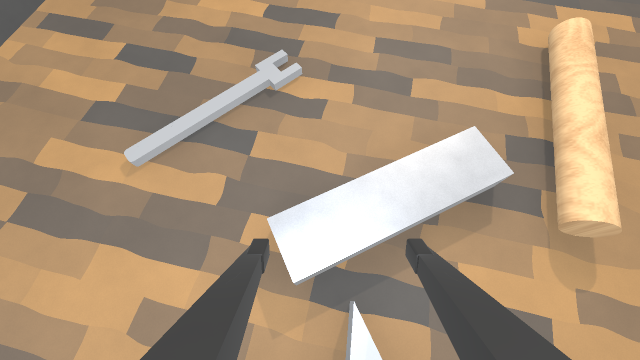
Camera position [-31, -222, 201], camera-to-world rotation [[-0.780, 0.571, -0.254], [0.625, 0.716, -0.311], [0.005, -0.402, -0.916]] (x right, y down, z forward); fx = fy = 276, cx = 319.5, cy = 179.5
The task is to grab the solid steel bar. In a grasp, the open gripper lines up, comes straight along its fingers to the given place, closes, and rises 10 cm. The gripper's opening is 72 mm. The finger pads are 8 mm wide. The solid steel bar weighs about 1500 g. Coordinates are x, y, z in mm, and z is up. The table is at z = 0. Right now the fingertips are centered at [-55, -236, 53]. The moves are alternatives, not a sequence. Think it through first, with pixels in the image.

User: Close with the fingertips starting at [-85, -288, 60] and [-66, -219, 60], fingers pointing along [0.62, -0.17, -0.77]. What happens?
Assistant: Open fingertips: [320, 143] and [377, 259]
Their height above the table: 60 mm
Way in: clear.
Between the pads: nothing. They close 43 mm short of it.
Answer: The fingers miss it, and close on air.

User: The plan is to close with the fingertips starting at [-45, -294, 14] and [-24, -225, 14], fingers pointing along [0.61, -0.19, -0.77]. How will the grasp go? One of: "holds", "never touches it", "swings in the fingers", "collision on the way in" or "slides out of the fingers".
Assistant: Open fingertips: [270, 202] and [306, 305]
Their height above the table: 14 mm
Way in: clear.
The fingers overlap it by 17 mm from their tips.
Width at the pads: 44 mm
Once gripped, the pads press on it head-on.
Weight: about 1500 g
Center of mass: [390, 201]
That's more twist than the pads can resist.
Answer: swings in the fingers

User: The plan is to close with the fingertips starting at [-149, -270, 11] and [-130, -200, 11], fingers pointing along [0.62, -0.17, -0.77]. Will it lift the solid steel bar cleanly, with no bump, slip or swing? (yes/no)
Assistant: Open fingertips: [397, 148] and [448, 230]
Their height above the table: 11 mm
Way in: clear.
The fingers overlap it by 21 mm from their tips.
Width at the pads: 44 mm
Once gripped, the pads press on it head-on.
Weight: about 1500 g
Center of mass: [390, 201]
That's more twist than the pads can resist.
Answer: no

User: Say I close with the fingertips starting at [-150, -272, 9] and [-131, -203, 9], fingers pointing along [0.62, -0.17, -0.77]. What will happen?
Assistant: Open fingertips: [395, 147] and [445, 228]
Their height above the table: 9 mm
Way in: clear.
The fingers overlap it by 25 mm from their tips.
Width at the pads: 45 mm
Once gripped, the pads press on it head-on.
Weight: about 1500 g
Center of mass: [390, 201]
That's more twist than the pads can resist.
Answer: It swings in the fingers, since they grip too far from its center of mass.

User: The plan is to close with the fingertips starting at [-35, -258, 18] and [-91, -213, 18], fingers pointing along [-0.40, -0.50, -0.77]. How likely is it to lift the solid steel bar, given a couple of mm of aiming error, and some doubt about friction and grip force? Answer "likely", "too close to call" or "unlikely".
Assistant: Open fingertips: [288, 249] and [398, 249]
Their height above the table: 18 mm
Way in: a finger hits the solid steel bar at [286, 266].
Answer: unlikely

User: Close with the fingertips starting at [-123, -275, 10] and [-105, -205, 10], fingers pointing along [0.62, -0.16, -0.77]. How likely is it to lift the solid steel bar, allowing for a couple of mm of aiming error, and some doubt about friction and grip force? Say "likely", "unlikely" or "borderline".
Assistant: Open fingertips: [369, 162] and [418, 248]
Their height above the table: 10 mm
Way in: clear.
The fingers overlap it by 23 mm from their tips.
Width at the pads: 44 mm
Once gripped, the pads press on it head-on.
Weight: about 1500 g
Center of mass: [390, 201]
The pads can hold that.
Answer: likely
